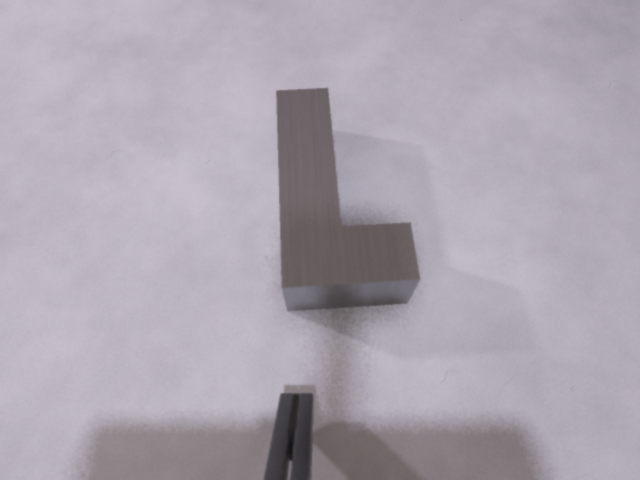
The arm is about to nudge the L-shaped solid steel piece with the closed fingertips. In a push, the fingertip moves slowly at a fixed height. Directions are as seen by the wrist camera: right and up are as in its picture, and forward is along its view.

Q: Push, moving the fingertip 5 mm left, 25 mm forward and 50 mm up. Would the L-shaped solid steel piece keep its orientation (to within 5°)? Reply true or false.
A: false
